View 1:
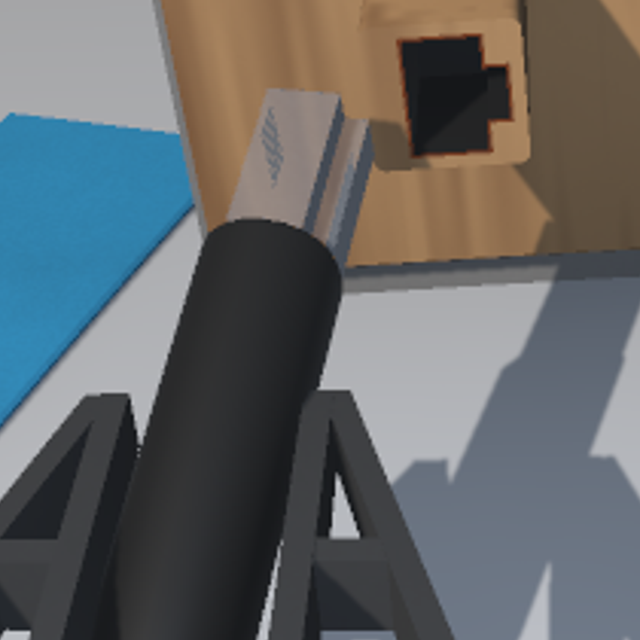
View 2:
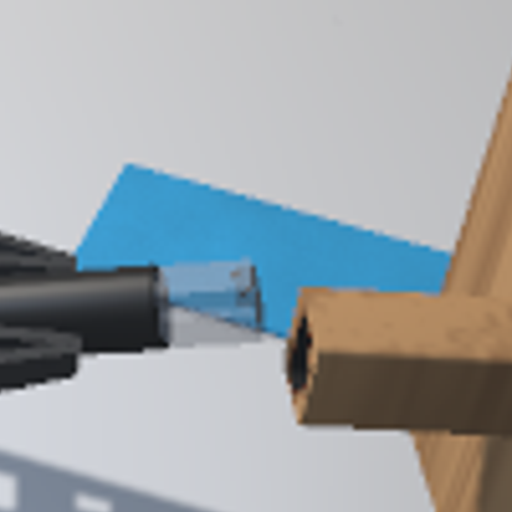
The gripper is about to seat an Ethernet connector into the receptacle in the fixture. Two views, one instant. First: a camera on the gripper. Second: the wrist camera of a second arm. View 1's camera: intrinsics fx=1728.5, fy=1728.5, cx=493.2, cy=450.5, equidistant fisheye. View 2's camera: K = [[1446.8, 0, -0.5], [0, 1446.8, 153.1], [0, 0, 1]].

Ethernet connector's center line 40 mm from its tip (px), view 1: (203, 521)
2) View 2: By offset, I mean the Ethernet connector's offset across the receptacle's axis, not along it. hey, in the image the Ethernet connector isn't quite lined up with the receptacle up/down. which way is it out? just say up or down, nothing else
up
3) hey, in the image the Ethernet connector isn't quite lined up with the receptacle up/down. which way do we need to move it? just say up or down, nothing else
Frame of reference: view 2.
down
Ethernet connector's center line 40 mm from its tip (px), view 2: (12, 317)
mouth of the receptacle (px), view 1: (445, 96)
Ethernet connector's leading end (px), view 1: (313, 130)
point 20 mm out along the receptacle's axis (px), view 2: (165, 348)
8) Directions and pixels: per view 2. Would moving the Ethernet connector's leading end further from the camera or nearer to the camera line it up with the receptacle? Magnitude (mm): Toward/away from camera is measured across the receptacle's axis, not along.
nearer, 9.0 mm
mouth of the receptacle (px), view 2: (299, 355)
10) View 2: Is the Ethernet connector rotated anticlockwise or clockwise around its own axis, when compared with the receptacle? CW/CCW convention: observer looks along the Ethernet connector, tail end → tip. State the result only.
clockwise
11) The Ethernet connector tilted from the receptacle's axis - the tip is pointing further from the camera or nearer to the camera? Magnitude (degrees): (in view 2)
nearer, 21°
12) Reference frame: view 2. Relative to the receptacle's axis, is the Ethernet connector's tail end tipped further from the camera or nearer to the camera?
further
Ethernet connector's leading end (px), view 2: (258, 301)
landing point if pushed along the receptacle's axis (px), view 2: (286, 302)
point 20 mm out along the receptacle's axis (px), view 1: (439, 217)
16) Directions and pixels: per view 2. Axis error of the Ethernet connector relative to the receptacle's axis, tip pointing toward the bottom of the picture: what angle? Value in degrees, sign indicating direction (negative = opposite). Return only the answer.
-7
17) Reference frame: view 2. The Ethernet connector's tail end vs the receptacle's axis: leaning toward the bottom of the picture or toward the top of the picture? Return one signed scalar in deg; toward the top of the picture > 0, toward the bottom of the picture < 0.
-7
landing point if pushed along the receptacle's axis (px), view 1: (317, 106)
